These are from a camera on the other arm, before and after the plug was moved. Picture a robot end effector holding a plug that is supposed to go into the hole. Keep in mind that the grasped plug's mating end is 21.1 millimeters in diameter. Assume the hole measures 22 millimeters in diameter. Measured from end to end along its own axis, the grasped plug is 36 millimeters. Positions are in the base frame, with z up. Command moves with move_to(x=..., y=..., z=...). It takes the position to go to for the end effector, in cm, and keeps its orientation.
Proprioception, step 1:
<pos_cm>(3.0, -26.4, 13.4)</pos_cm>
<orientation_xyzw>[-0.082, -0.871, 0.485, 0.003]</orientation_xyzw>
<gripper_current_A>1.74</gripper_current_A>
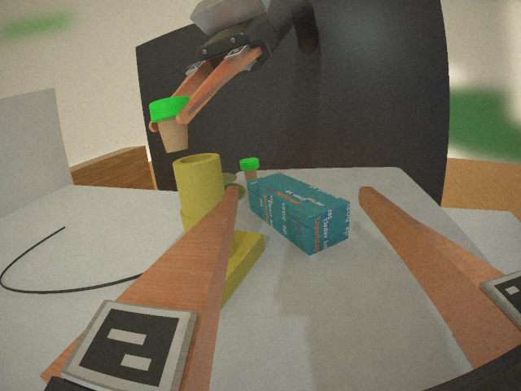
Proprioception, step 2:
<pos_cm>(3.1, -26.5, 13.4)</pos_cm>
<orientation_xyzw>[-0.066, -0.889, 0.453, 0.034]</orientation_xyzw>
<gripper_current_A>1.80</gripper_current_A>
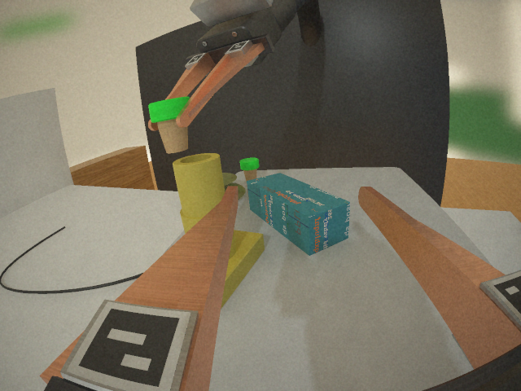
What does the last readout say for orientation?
[-0.066, -0.889, 0.453, 0.034]

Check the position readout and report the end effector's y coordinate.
-26.5 cm
